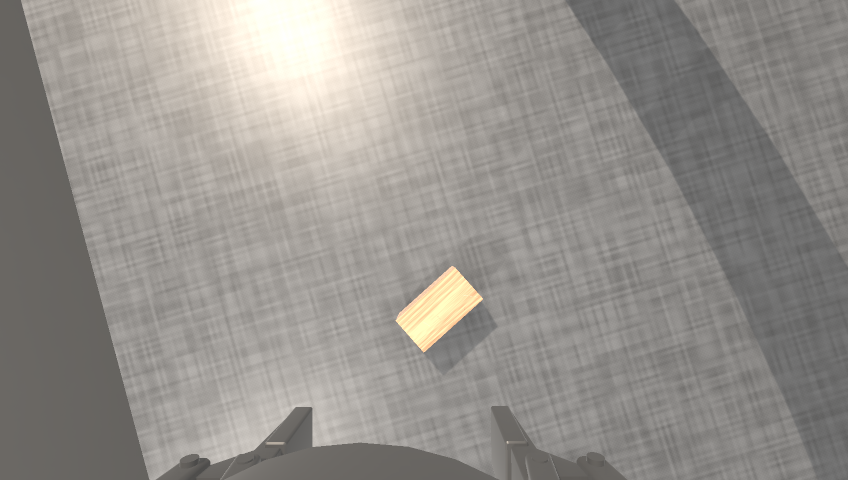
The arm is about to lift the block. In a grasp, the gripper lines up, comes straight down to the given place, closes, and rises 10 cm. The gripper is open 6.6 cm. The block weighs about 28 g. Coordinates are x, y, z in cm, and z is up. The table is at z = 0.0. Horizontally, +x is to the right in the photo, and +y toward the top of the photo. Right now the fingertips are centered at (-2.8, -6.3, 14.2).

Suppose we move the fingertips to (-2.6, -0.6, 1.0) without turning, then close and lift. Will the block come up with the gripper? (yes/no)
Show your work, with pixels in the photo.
Open fingertips: (370, 267) and (461, 266)
Their height above the table: 1.0 cm
Way in: a finger hits the block at (465, 283).
Answer: no

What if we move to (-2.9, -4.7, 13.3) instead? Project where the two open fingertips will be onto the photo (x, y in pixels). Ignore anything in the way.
(317, 384) and (484, 383)

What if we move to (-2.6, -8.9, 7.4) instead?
(353, 423) and (473, 422)
